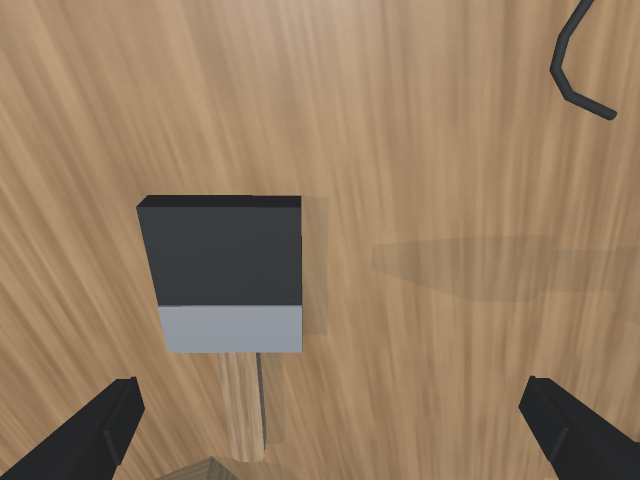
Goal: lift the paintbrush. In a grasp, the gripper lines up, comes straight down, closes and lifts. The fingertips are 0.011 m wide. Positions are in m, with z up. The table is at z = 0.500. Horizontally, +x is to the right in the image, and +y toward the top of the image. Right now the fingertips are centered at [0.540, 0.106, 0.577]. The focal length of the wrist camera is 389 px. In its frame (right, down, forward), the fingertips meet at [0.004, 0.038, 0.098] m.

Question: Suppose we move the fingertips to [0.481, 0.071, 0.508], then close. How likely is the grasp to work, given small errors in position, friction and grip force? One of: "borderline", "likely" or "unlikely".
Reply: borderline

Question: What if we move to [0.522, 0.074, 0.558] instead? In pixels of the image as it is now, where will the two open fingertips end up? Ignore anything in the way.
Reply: [129, 416] and [420, 414]

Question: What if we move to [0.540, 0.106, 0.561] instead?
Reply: [163, 346] and [496, 346]

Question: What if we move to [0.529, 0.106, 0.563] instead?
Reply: [121, 352] and [462, 352]

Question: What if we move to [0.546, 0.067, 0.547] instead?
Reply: [214, 399] and [475, 398]

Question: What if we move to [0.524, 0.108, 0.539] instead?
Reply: [135, 296] and [423, 297]

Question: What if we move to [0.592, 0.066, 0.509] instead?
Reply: [333, 330] and [542, 330]
